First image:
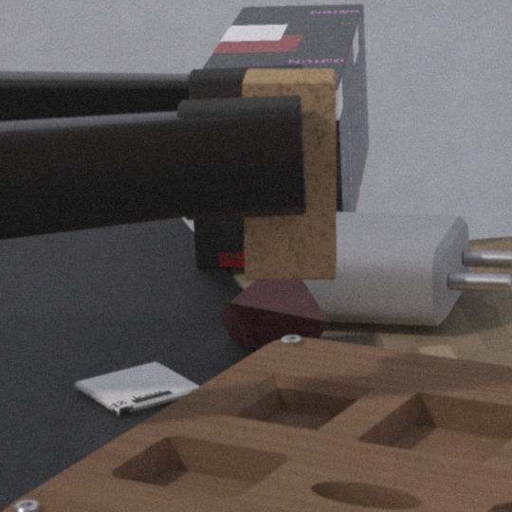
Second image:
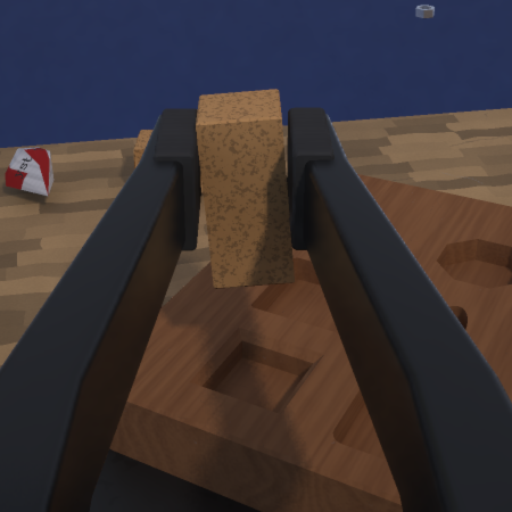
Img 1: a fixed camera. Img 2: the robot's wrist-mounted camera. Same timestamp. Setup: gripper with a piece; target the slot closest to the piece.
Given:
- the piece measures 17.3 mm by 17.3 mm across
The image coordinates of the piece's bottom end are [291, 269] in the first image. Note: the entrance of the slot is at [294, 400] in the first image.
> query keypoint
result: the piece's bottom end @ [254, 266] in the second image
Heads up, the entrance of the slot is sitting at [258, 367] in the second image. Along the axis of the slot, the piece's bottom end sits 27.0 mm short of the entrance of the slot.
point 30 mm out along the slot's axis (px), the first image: [287, 255]
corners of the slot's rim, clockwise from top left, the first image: [227, 411], [277, 378], [360, 390], [313, 425]
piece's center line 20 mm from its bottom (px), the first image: [290, 168]
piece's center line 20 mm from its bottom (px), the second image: [246, 184]
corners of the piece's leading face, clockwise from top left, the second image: [218, 251], [289, 245], [292, 283], [216, 288]
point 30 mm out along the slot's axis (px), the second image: [256, 256]
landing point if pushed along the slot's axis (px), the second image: [256, 366]
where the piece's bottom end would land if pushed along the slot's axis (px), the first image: [298, 399]
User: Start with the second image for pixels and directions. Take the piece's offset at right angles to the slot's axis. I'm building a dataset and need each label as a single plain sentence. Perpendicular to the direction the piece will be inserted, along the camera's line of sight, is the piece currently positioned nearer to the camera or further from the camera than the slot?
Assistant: It is positioned further from the camera.
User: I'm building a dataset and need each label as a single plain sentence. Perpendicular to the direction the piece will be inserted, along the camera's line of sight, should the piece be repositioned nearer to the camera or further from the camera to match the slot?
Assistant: It should be repositioned nearer to the camera.
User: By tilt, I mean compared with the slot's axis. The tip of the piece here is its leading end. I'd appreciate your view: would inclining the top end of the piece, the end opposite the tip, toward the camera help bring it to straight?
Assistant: Yes
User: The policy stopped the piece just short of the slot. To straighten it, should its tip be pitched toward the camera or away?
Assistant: Its tip should be pitched away from the camera.
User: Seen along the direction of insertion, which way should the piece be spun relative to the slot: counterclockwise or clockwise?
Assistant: It should be spun clockwise.
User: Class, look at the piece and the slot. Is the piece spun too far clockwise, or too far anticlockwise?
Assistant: anticlockwise
